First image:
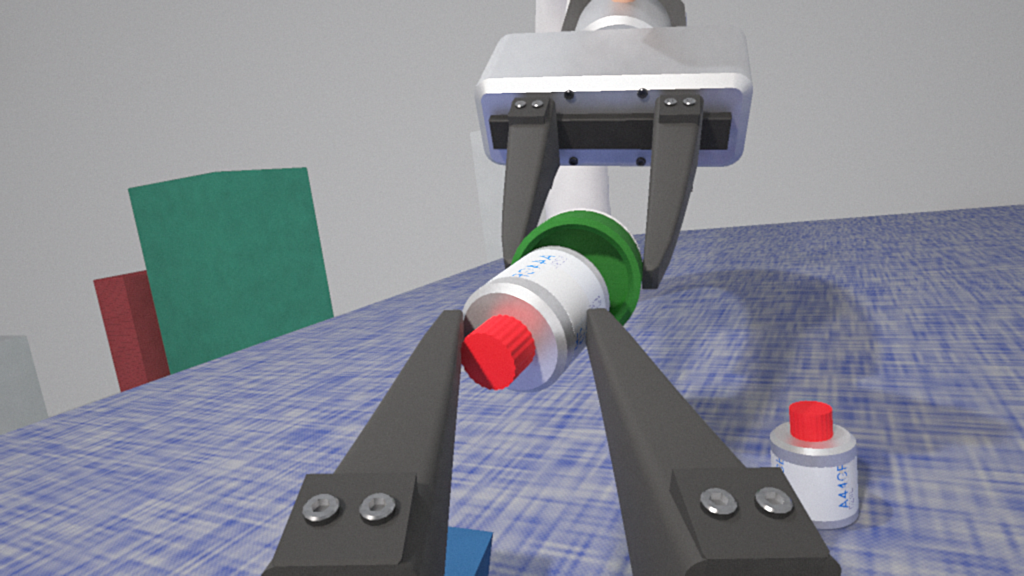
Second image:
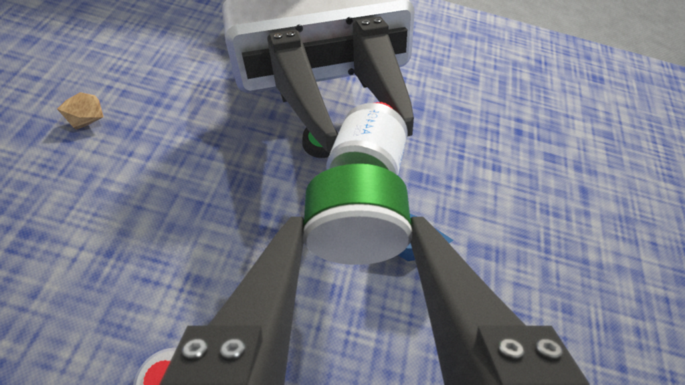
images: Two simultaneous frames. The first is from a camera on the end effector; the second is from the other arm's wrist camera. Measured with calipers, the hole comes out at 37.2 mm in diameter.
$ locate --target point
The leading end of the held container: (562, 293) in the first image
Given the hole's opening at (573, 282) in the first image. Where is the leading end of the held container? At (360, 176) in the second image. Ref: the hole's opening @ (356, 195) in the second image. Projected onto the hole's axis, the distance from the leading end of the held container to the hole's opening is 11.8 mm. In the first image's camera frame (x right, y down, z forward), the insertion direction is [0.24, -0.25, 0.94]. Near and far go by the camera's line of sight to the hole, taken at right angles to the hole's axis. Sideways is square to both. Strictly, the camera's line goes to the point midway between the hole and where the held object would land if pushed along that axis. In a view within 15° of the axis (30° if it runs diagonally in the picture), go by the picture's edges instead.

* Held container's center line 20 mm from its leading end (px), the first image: (535, 317)
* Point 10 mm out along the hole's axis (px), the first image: (569, 290)
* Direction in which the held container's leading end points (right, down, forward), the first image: [0.47, -0.36, 0.81]
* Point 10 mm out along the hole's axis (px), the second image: (355, 178)
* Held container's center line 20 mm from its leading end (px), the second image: (368, 149)
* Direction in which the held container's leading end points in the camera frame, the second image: [-0.25, 0.71, -0.66]
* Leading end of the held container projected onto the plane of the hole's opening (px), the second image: (360, 197)
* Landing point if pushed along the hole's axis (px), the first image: (567, 285)
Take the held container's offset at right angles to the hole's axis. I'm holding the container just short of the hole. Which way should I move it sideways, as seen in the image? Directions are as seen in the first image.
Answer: Right.
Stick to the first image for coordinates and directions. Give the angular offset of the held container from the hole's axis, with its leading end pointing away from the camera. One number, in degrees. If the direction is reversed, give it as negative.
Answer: -14
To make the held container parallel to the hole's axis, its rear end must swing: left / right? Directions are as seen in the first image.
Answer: Right
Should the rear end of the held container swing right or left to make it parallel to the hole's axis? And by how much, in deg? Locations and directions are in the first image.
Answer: 9 deg right
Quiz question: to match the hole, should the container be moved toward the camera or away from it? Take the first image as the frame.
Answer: Toward it
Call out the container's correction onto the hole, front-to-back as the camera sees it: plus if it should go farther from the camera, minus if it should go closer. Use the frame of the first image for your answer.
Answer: -1.7 mm
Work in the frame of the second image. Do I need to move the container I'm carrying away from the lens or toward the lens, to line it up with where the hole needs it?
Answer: I need to move it toward the lens.
